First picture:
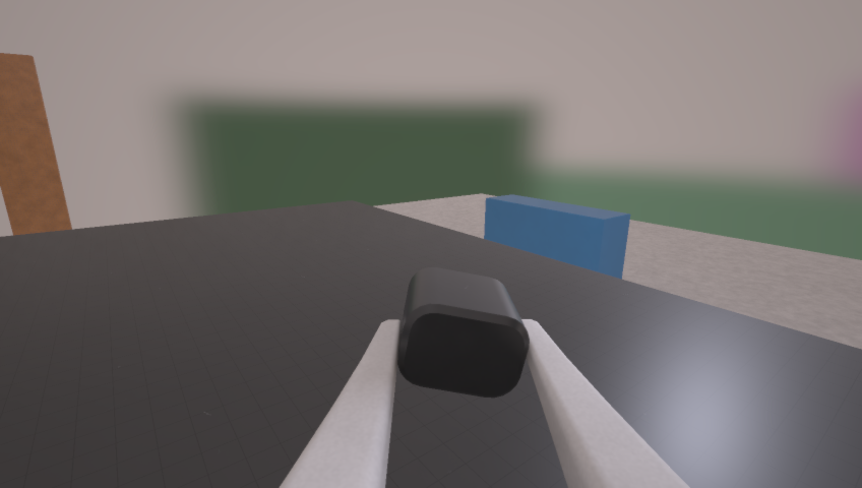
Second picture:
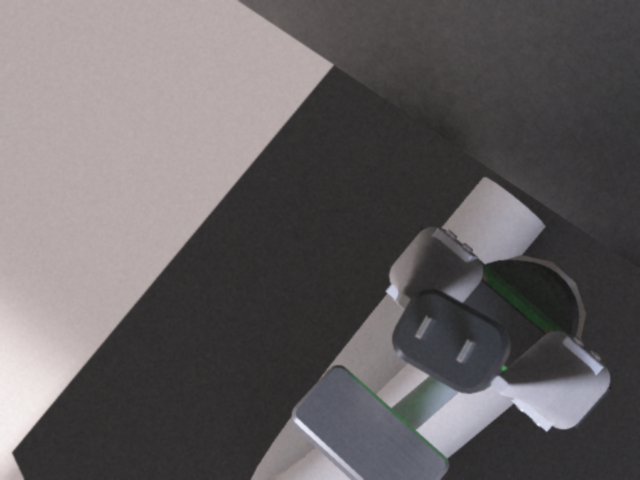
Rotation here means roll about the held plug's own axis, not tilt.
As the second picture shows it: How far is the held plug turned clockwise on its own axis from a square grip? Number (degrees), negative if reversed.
-11
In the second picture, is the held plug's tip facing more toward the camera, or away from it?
Toward
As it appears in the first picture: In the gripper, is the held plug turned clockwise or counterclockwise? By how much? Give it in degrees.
11° clockwise
